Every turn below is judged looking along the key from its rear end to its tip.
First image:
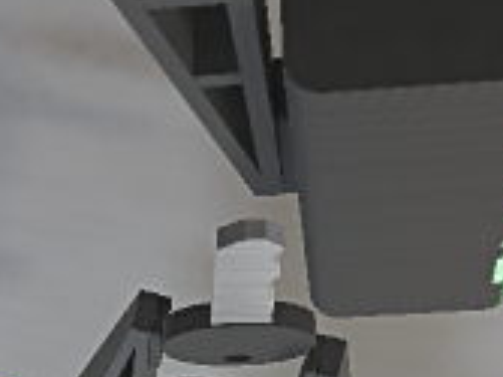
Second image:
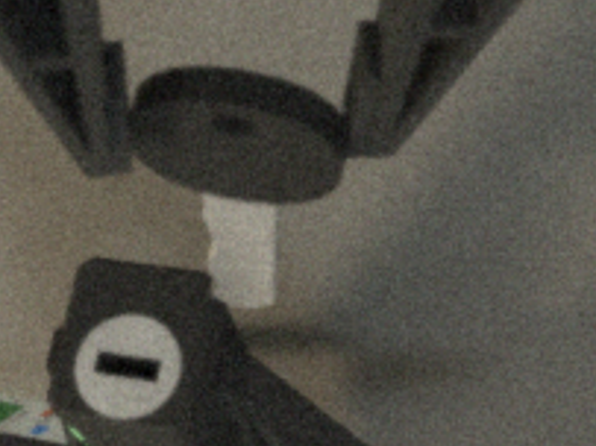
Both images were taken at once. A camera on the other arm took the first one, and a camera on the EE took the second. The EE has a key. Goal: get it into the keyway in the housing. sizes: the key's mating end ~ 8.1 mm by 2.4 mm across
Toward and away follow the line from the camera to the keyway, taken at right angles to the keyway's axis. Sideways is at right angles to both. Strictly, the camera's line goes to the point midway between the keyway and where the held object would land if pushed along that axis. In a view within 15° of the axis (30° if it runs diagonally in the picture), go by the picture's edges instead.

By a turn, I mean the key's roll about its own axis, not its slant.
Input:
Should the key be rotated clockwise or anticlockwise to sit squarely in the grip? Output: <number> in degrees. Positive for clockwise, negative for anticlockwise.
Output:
-15
